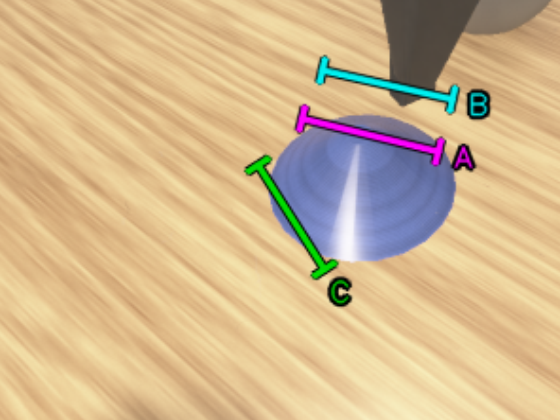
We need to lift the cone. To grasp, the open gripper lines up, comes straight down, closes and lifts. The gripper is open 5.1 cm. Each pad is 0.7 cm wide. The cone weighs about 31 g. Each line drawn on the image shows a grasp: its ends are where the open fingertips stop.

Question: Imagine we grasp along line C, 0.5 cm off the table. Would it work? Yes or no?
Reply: No
